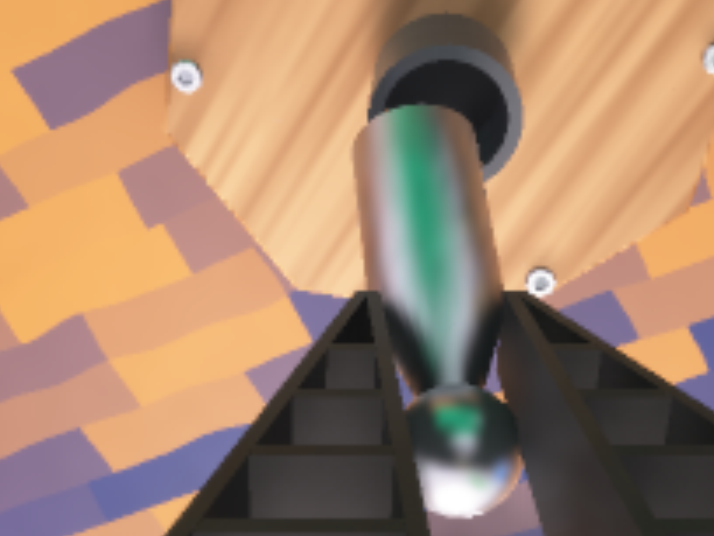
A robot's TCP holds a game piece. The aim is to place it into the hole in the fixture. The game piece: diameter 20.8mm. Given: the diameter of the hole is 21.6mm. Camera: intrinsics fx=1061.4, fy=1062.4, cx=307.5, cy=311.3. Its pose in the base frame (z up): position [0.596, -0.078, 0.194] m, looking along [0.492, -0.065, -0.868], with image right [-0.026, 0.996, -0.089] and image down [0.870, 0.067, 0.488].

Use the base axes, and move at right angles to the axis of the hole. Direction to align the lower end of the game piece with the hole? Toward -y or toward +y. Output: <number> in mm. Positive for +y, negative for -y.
5.2
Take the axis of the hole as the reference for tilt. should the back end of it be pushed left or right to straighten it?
left
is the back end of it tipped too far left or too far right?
right
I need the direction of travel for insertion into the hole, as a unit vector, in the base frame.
[0.00, 0.00, -1.00]
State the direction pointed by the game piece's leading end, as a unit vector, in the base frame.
[-0.49, -0.15, -0.86]
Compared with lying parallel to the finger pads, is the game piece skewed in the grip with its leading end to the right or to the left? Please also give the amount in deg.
Left, 4°
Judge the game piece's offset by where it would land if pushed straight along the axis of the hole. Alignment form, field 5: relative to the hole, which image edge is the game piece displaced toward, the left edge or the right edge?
Left edge
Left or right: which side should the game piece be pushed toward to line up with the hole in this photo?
right
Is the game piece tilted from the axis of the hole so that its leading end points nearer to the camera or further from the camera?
Nearer
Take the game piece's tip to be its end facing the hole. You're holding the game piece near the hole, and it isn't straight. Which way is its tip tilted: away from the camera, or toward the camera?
toward
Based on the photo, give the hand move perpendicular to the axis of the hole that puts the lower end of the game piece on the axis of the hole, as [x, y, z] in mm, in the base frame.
[-2.3, 5.2, 0.0]
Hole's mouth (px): (444, 121)
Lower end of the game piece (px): (413, 144)
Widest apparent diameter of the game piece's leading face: 118 px
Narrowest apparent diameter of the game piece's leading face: 75 px
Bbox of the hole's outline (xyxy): [382, 60, 508, 180]
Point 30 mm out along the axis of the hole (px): (449, 190)
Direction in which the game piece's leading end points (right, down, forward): [-0.06, -0.86, 0.51]
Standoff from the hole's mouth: 5.6 mm
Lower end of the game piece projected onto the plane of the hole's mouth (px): (413, 133)
